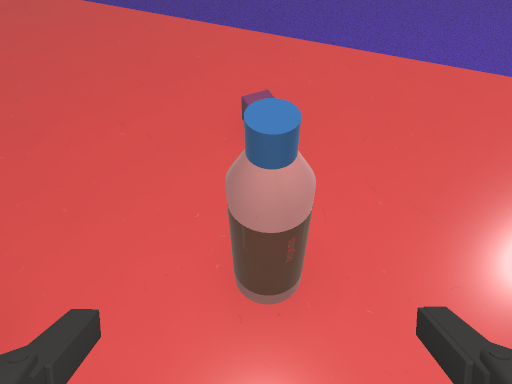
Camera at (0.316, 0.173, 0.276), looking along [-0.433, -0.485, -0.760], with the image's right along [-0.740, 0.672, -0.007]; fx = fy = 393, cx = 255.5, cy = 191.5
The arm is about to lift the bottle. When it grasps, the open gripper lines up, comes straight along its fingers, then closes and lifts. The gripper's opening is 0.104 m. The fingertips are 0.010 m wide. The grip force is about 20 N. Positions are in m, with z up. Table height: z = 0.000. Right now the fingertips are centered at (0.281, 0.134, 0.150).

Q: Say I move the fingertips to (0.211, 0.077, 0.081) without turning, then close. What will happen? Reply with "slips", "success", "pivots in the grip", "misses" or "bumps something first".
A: success

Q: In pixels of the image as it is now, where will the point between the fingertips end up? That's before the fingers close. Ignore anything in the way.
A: (279, 223)

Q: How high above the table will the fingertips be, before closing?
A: 0.081 m
